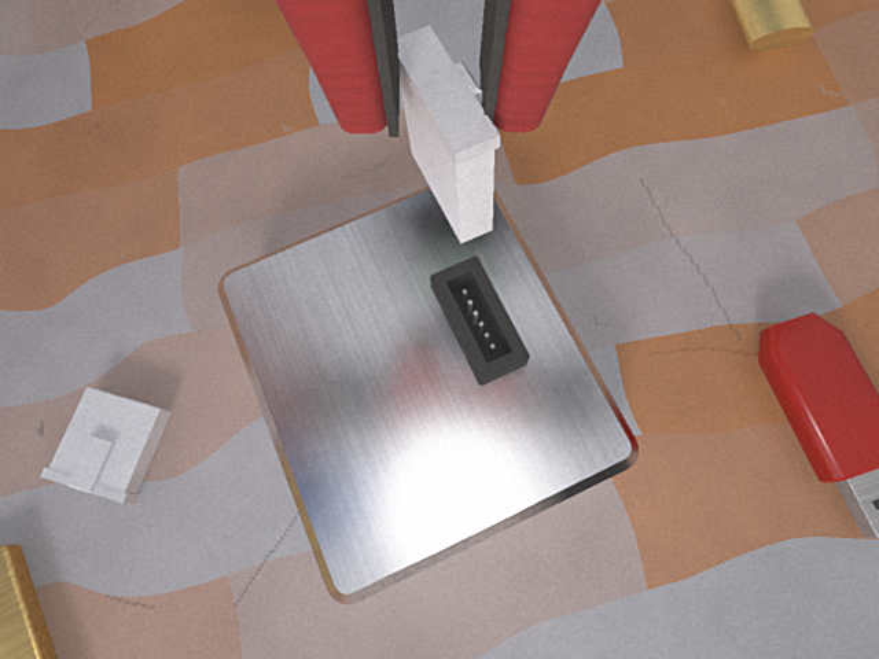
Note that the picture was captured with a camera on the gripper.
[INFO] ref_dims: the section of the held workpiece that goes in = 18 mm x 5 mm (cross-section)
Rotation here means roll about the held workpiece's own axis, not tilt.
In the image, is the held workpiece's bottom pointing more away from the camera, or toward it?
Away

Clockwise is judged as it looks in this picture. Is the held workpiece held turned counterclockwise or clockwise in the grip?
Counterclockwise
